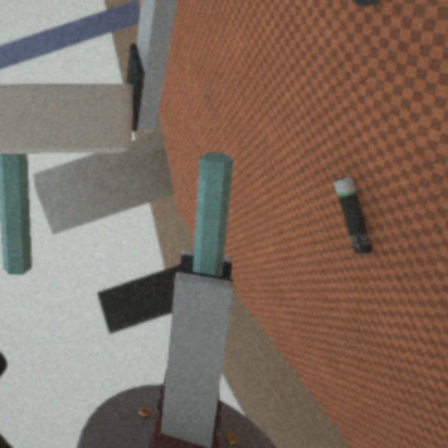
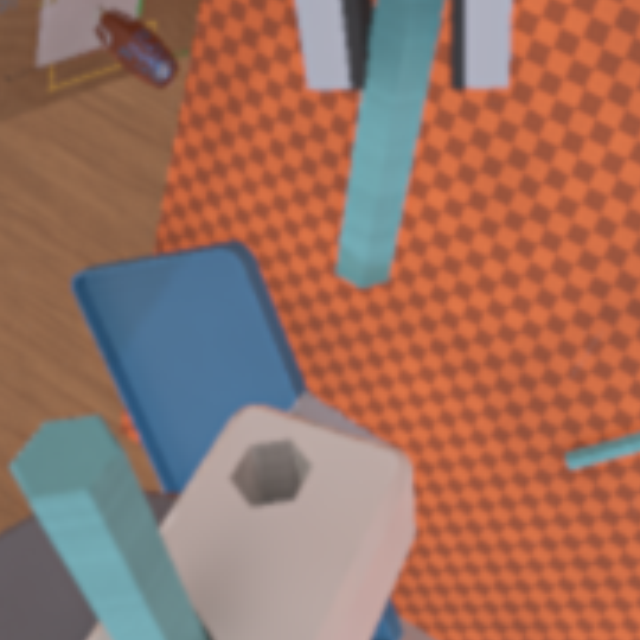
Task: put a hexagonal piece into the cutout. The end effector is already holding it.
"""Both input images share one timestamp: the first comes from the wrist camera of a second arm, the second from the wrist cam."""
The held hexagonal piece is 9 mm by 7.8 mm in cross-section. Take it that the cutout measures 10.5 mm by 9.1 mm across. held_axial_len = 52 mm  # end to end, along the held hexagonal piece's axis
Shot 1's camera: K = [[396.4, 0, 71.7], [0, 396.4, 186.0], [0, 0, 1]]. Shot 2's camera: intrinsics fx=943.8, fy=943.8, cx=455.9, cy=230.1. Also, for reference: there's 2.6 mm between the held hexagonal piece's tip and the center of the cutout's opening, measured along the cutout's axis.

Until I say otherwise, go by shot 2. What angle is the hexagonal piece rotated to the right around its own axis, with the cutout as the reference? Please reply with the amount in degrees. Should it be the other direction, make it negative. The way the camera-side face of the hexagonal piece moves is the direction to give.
21

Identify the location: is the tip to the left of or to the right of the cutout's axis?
right

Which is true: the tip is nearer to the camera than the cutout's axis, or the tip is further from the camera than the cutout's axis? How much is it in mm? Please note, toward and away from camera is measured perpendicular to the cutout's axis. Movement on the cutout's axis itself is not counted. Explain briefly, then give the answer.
Shot 2: tip at (362, 268), cutout at (271, 472)
Shot 1: tip at (216, 157), cutout at (94, 147)
Let g be the gap along the axis, d the offset away from shot 2's camera, and s the offset to the right in shot 2
s ≈ 16.6 mm
In shot 2 it looks 24.7 mm out along the axis: 0.55 g + 0.83 d - 0.1 s = 24.7
In shot 1 it looks 2.7 mm out along the axis: 0.98 g + 0.09 d - 0.16 s = 2.7
Solving: g = 2.7 mm, d = 30.0 mm
Answer: further, 30.0 mm

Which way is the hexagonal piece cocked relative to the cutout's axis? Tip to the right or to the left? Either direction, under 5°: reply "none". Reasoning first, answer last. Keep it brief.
Tip at (362, 268)
30 mm back along its center line: (391, 106)
If it were straight, that would be at (346, 105)
The difference has a component of 43.8 px to the right
At about 7.81 px/mm, that's 43.8 / 7.81 = 5.6 mm
Its back end leans asin(5.6 / 30) = 11° that way, so its tip points to the left
Answer: left
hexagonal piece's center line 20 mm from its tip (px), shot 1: (211, 218)
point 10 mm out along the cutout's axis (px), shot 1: (94, 181)
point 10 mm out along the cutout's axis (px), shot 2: (259, 426)
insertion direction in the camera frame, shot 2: [0.00, 0.72, 0.69]
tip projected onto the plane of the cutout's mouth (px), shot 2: (363, 280)
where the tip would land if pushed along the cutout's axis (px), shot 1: (217, 148)
